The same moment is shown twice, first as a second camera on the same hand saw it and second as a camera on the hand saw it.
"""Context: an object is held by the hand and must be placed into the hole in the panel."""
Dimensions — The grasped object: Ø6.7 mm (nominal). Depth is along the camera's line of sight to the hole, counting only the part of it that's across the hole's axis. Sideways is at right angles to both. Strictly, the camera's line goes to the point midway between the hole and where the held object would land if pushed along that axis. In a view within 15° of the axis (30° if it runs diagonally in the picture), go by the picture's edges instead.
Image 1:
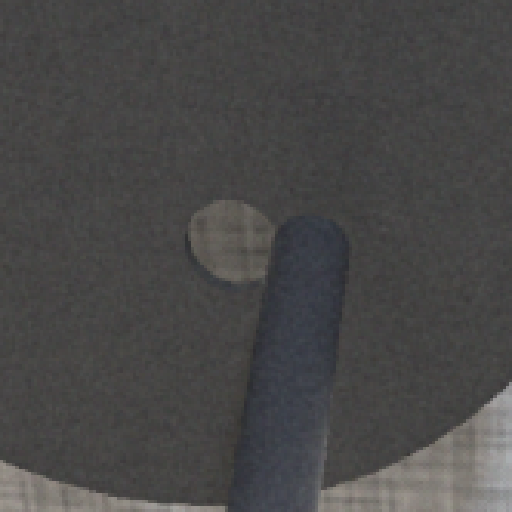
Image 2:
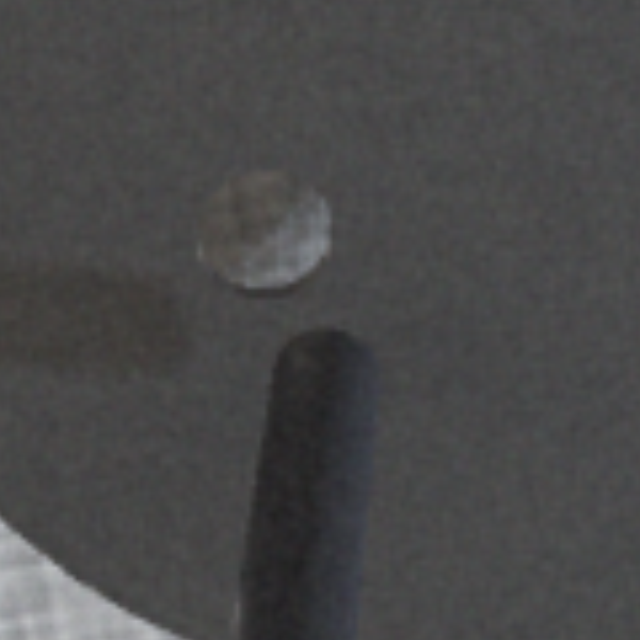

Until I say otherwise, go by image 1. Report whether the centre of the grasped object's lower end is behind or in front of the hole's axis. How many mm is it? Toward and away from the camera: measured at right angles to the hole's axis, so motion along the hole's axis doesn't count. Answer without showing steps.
In front, 5.3 mm
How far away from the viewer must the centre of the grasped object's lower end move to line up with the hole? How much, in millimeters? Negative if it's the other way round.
5.3
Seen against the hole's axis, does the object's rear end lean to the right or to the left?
Right
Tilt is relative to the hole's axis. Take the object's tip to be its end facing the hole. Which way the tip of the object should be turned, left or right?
It should be turned to the right.
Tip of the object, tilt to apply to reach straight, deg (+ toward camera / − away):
-6°
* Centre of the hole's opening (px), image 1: [232, 247]
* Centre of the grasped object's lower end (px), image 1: [310, 250]
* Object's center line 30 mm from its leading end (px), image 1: [277, 472]
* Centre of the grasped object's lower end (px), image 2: [326, 377]
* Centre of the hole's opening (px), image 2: [265, 235]
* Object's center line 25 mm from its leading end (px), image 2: [301, 577]
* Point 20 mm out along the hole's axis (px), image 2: [283, 350]
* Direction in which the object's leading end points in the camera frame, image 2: [0.17, -0.50, 0.85]
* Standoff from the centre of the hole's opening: 5.4 mm
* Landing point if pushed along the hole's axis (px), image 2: [321, 346]
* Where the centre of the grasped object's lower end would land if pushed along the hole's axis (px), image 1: [319, 223]
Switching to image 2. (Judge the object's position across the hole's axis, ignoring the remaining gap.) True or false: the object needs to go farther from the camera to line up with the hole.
False
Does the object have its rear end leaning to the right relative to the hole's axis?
No
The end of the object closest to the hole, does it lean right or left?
It leans right.
